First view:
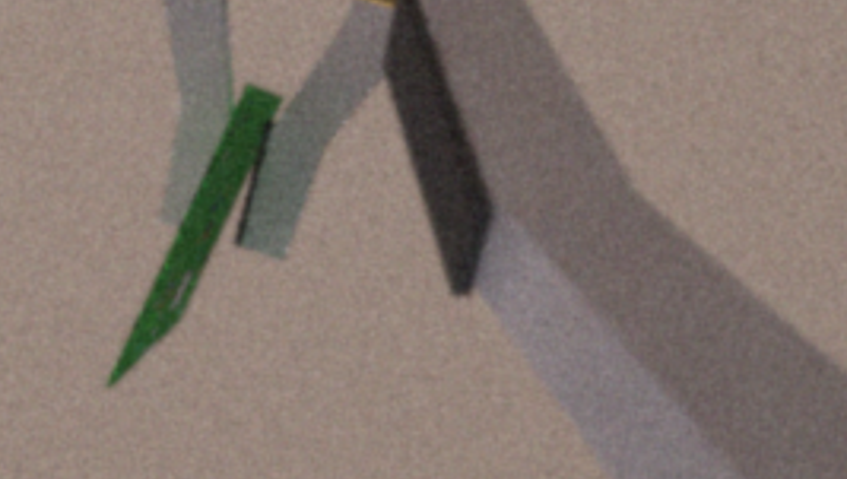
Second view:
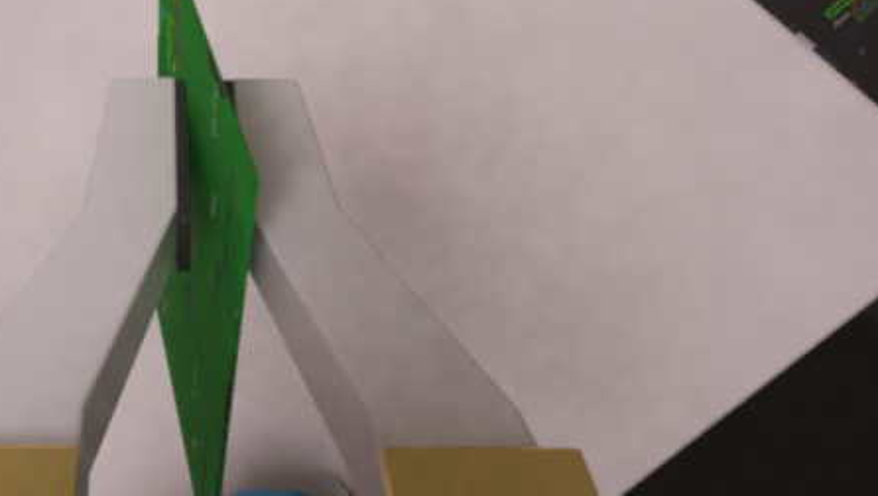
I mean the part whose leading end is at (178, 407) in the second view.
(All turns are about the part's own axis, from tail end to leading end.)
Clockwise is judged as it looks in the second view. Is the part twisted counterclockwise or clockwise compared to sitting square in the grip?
Counterclockwise

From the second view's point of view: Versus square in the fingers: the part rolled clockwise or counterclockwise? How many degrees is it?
Counterclockwise, 10°

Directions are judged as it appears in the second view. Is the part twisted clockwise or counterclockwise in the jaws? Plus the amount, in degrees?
Counterclockwise, 10°

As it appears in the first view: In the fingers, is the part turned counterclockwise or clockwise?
Clockwise
